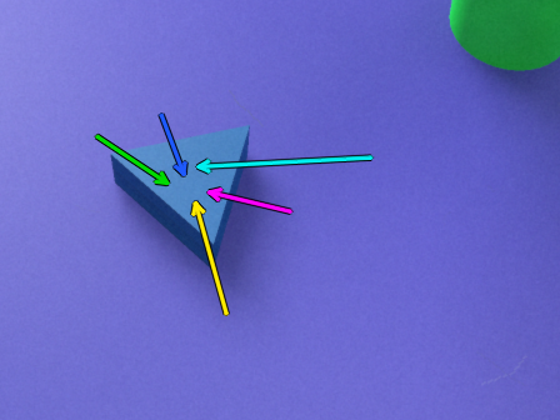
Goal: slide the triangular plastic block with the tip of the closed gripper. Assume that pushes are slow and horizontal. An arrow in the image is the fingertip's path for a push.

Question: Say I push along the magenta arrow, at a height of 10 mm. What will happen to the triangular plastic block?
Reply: It slides along with almost no turn.
